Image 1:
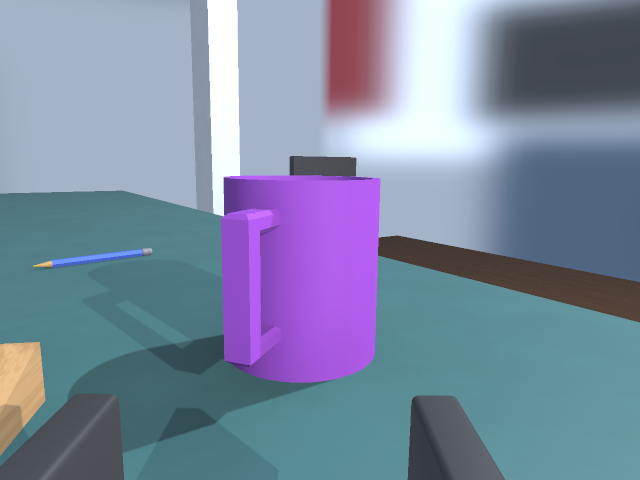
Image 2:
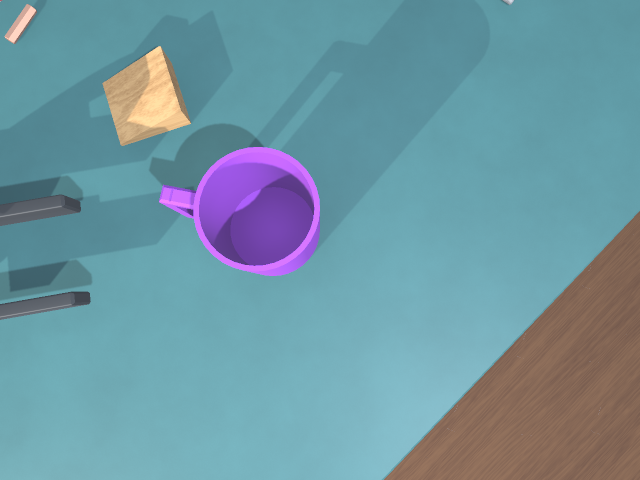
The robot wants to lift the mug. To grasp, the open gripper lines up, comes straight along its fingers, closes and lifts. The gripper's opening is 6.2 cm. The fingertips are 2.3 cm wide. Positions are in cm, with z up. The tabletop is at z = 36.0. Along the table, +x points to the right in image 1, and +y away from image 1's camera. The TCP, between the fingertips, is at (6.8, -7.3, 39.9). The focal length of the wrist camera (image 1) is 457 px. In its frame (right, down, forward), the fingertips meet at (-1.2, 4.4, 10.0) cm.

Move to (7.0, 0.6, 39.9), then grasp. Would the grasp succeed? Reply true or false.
false

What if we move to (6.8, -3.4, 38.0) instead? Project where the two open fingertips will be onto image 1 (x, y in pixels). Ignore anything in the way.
(182, 420) and (381, 421)

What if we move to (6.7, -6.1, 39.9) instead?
(140, 409) and (393, 410)
